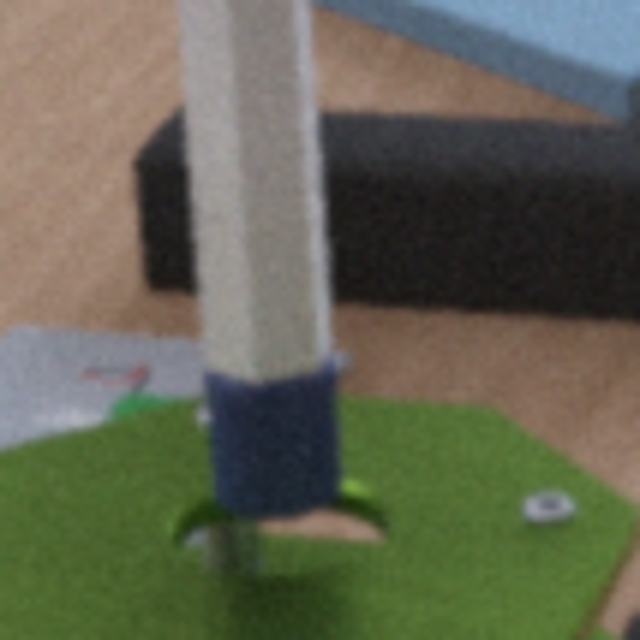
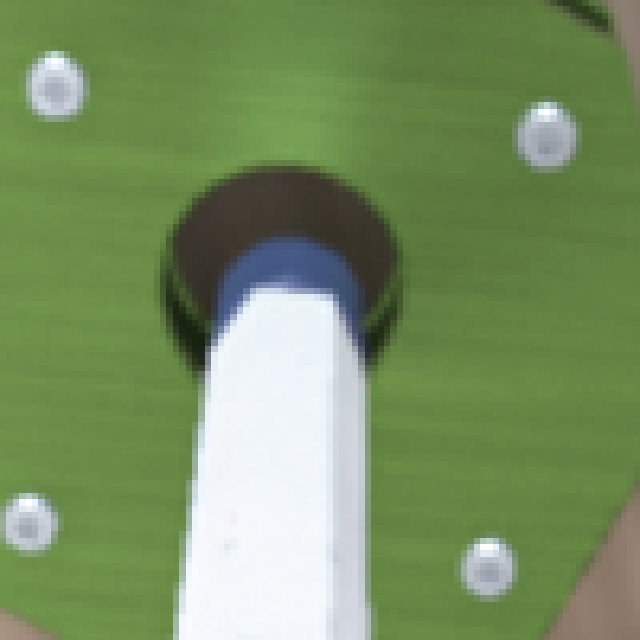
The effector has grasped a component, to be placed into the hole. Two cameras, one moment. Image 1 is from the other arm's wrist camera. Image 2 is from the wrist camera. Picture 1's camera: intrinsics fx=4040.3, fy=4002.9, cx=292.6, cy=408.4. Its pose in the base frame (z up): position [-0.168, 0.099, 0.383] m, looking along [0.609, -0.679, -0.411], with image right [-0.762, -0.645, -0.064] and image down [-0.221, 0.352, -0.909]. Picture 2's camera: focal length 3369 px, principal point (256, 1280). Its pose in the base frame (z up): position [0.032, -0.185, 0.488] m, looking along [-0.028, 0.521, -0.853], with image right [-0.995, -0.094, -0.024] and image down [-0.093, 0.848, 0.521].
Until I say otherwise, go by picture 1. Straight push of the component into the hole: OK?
Yes. It's lined up and straight, so guide it straight in.
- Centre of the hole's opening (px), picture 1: (279, 524)
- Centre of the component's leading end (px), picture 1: (279, 499)
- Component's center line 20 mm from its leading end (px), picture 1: (262, 271)
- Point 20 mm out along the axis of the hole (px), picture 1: (262, 299)
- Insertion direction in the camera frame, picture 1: [0.06, 0.91, 0.41]
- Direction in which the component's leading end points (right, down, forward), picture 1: [0.06, 0.91, 0.41]
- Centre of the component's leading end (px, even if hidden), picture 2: (290, 309)
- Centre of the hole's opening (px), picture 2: (282, 291)
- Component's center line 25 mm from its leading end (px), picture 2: (284, 413)
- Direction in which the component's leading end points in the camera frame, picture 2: [0.02, -0.52, 0.85]
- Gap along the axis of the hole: 2.7 mm
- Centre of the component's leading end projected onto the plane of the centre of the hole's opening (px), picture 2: (290, 298)
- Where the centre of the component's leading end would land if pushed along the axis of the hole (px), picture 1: (281, 529)
